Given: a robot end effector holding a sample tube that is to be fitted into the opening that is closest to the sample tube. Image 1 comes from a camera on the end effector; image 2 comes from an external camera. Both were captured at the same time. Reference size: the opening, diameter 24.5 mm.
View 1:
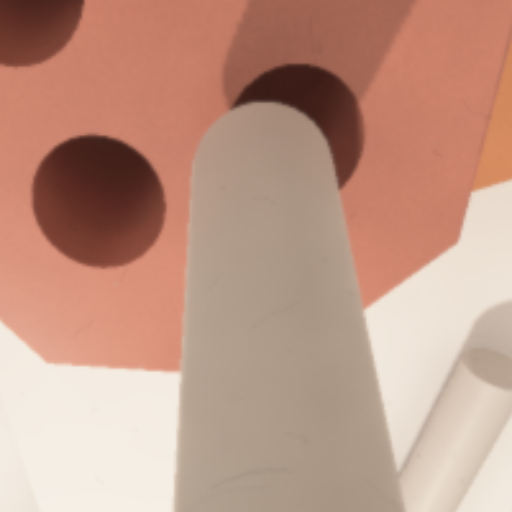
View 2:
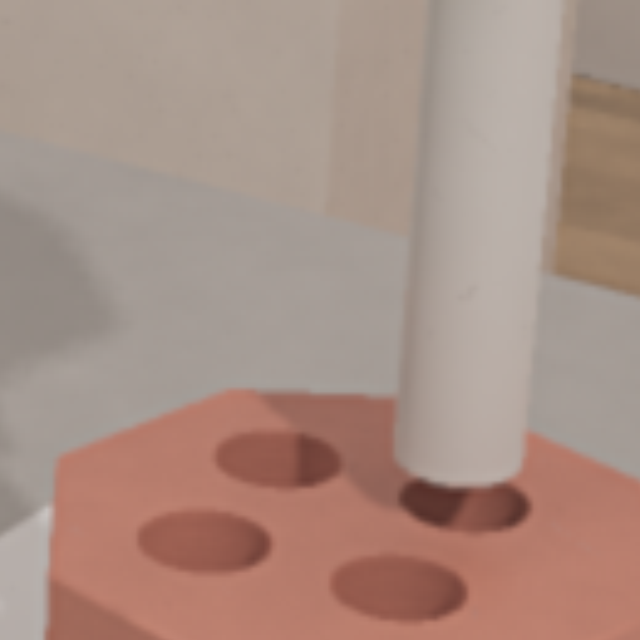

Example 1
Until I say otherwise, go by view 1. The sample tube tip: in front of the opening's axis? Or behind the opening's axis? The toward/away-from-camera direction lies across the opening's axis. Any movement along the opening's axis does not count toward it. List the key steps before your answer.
View 1: tip at [262, 175], opening at [294, 140]
View 2: tip at [457, 460], opening at [464, 502]
Let g be the gap along the axis, d the offset away from view 1's camera, and s the offset to the right in view 1
s ≈ -6.1 mm
In view 1 it looks 4.2 mm out along the axis: 0.34 g + 0.94 d + 0.04 s = 4.2
In view 2 it looks 7.3 mm out along the axis: 0.89 g - 0.19 d + 0.41 s = 7.3
Solving: g = 11.2 mm, d = 0.7 mm
Final answer: behind
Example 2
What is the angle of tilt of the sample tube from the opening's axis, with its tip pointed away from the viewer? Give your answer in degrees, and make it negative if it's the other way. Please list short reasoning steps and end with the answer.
Tip at [262, 175]
50 mm back along its center line: [273, 327]
If it were straight, that would be at [273, 327]
The difference has a component of 0.0 px away from the viewer
At about 6.9 px/mm, that's 0.0 / 6.9 = 0.0 mm
Its tail end leans asin(0.0 / 50) = 0° that way
Final answer: 0
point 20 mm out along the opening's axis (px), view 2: [472, 404]
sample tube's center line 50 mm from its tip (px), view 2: [478, 207]
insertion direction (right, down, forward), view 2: [-0.04, 0.94, 0.35]
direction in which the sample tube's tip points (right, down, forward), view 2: [-0.04, 0.94, 0.35]
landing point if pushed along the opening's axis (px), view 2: [452, 515]
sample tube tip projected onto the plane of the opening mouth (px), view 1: [260, 150]
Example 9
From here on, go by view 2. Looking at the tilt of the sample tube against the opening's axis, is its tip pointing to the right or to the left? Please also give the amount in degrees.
0°
